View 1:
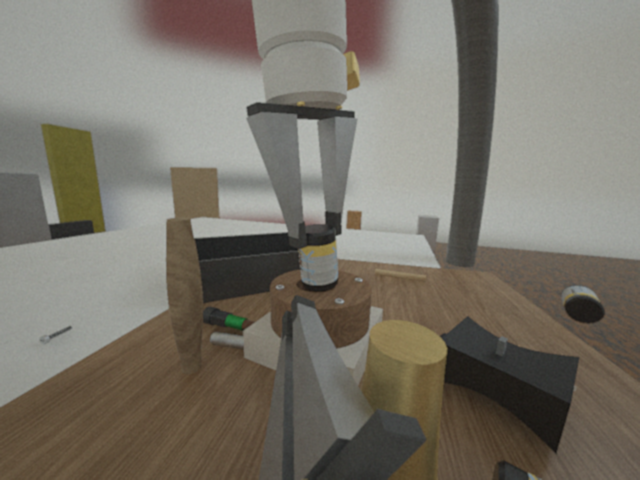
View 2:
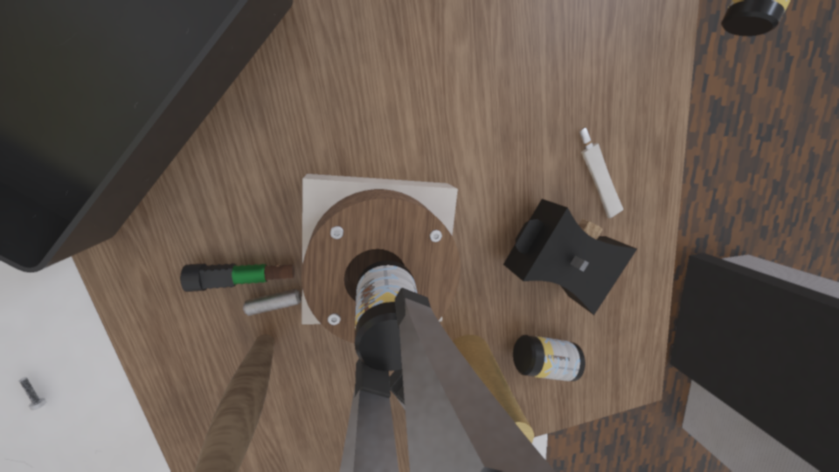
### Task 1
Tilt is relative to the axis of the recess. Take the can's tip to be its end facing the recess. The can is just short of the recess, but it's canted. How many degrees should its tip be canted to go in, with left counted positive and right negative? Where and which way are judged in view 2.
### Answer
+5°
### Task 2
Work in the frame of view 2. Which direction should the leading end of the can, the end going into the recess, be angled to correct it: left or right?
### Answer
left
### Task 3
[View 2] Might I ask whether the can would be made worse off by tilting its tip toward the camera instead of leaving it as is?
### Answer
Yes
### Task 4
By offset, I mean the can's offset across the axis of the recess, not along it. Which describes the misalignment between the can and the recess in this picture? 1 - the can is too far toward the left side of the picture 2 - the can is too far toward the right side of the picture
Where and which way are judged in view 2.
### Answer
2
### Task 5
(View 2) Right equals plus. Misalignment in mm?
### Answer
4 mm
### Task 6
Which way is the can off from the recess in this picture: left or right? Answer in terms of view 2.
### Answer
right
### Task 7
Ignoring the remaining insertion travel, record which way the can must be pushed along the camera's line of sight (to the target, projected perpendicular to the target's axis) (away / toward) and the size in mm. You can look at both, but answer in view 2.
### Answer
Toward, 4 mm
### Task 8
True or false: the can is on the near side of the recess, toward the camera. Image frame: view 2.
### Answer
False
